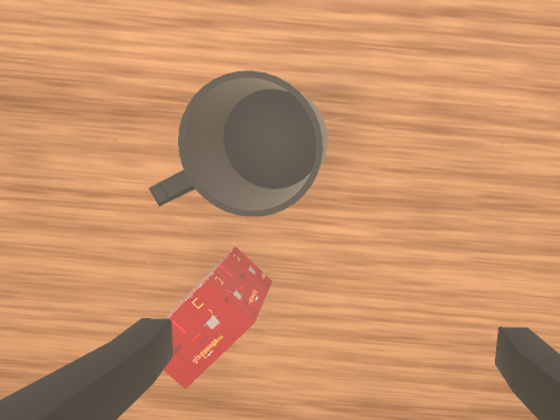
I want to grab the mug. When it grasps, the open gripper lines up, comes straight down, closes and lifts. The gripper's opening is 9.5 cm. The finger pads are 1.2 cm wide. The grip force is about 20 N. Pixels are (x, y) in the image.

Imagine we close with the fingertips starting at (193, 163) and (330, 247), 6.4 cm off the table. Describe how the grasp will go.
A finger hits the mug on the way in.
